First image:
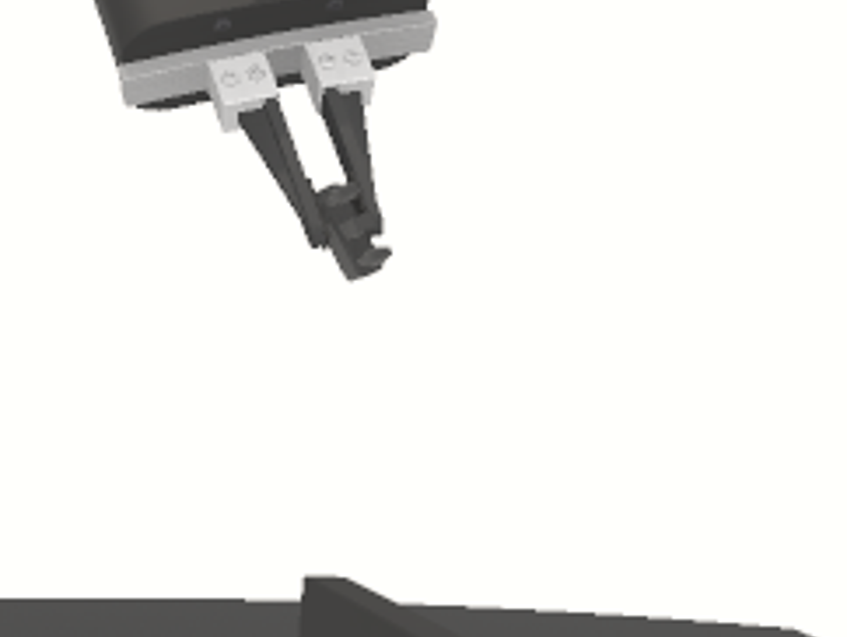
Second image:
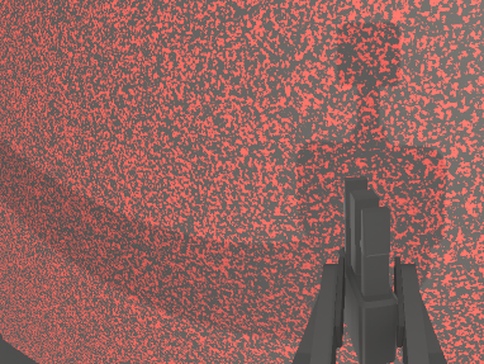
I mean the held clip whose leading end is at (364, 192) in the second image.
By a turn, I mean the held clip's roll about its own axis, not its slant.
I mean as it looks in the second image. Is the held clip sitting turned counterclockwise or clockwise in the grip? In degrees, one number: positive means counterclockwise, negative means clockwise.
+13

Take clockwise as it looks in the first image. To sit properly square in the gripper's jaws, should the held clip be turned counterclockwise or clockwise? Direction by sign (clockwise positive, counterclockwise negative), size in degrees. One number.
+13

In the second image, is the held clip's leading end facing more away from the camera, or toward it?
toward

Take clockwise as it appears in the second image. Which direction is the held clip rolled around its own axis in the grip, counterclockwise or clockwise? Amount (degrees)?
counterclockwise, 13 deg
